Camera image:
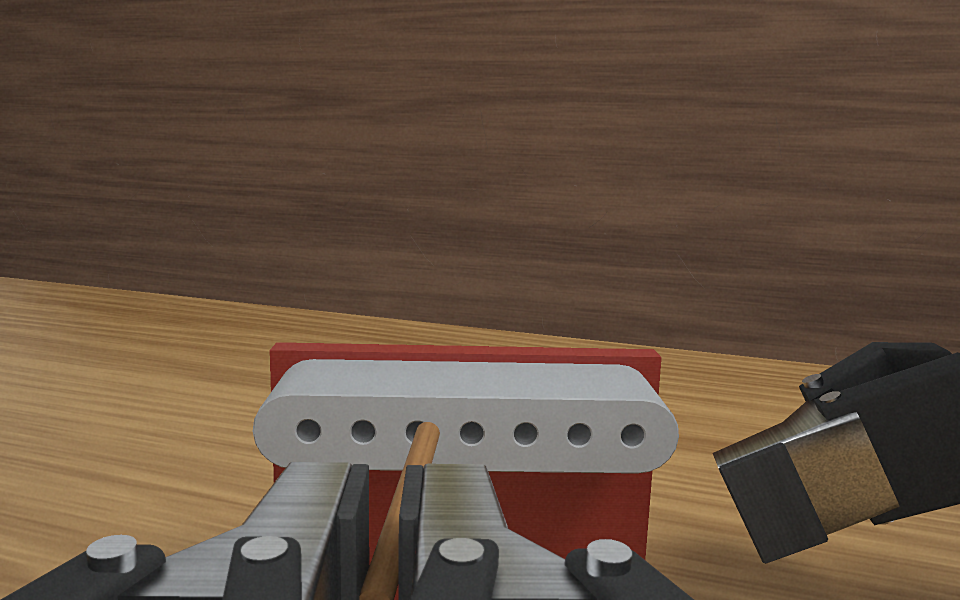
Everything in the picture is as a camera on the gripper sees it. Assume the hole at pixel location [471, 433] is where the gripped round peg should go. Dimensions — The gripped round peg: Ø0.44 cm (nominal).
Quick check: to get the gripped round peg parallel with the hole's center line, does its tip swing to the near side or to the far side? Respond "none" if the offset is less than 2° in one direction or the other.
Far side
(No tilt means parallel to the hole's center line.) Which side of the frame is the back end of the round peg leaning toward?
Left
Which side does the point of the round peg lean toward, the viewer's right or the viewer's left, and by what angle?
The viewer's right, 6.0°
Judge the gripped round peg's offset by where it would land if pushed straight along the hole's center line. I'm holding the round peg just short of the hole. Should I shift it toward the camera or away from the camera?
I should shift it away from the camera.
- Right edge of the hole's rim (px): (483, 433)
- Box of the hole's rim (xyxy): [460, 422, 483, 444]
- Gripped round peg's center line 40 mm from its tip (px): (386, 566)
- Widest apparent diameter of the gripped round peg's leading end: 24 px
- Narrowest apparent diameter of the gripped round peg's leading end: 21 px
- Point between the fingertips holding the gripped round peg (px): (387, 542)
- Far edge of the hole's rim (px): (471, 444)
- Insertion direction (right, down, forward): [-0.03, -0.21, 0.98]
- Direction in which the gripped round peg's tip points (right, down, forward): [0.08, -0.29, 0.95]
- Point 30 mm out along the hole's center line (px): (475, 503)
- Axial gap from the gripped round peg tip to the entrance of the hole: 12.0 mm
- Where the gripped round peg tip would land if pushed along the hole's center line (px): (430, 409)
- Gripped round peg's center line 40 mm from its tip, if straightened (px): (417, 545)
